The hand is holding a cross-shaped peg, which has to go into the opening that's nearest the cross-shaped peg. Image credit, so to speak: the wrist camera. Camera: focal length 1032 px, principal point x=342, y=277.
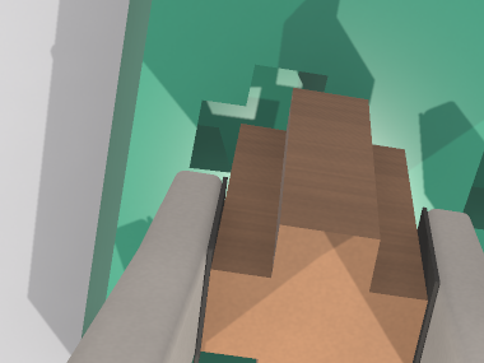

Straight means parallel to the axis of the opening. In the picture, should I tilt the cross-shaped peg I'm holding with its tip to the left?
Yes
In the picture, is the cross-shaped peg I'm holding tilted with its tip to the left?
No
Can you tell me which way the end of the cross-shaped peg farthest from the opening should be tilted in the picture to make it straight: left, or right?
Right
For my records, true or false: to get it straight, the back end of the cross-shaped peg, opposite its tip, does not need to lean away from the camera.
False
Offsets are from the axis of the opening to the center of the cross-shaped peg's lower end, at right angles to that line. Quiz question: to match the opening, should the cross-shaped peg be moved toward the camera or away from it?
Toward it
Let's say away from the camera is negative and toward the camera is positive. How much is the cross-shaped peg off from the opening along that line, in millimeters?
-3.3 mm
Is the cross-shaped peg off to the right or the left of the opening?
It's off to the right.
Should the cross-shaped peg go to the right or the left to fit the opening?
It should go to the left.
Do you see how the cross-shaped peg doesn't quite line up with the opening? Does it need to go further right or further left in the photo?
It needs to go further left.
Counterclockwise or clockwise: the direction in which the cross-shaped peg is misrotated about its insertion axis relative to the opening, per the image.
counterclockwise
